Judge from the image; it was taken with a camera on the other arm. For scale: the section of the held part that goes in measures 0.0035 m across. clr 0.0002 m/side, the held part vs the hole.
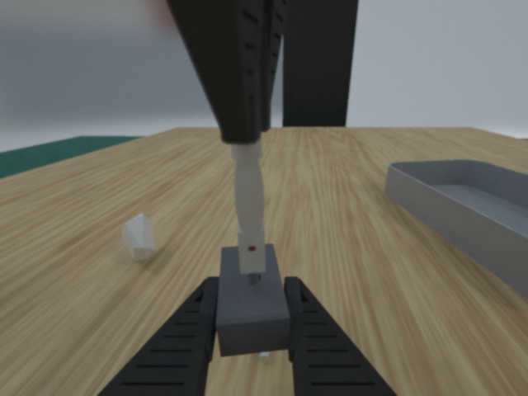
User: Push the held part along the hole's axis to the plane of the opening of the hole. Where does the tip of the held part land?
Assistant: (253, 282)

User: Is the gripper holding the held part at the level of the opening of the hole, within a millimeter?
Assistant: Yes

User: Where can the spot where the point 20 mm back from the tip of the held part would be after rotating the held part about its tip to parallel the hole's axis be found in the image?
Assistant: (250, 233)

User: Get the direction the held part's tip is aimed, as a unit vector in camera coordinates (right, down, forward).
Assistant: [0.02, 0.90, 0.44]

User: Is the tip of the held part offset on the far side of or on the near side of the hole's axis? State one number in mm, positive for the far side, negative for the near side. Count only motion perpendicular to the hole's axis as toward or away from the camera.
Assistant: -2

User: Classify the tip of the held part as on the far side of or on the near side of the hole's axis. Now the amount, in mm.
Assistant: 2 mm to the near side

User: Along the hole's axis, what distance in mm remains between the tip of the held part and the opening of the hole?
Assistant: 0 mm

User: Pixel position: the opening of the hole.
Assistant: (255, 277)

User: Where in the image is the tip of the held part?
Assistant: (253, 281)
